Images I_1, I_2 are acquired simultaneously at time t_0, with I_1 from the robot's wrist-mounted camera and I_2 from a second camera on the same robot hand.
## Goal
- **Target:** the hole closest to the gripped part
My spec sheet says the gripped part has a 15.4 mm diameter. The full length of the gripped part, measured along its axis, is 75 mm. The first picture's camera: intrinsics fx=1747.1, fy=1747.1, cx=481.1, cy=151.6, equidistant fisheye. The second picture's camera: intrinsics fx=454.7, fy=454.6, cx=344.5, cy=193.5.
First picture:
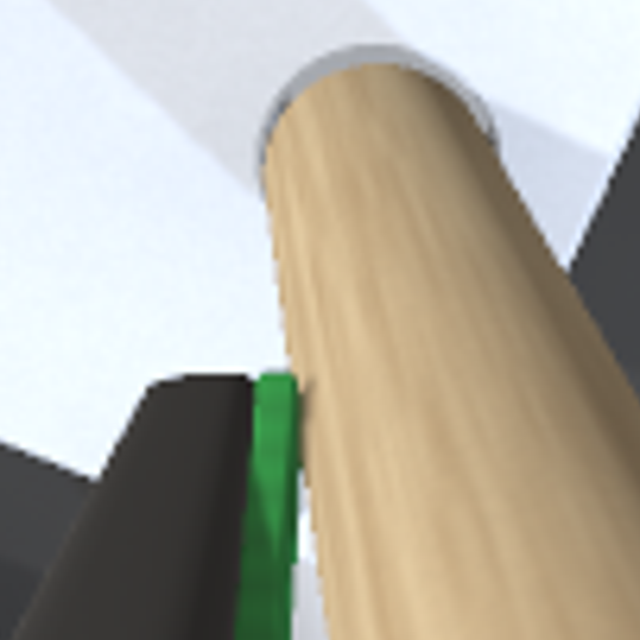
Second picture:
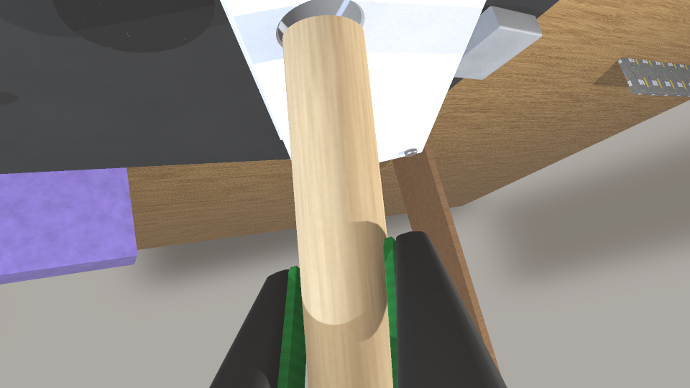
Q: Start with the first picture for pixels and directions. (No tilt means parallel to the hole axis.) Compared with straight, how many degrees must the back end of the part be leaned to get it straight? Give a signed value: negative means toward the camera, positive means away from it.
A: +2°
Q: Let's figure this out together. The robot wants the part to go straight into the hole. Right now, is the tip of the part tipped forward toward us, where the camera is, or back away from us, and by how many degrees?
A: Back away from us, 2 degrees.
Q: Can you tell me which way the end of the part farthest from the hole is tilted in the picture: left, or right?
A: Right
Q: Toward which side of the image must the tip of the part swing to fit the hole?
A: Right
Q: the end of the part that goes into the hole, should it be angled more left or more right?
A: right
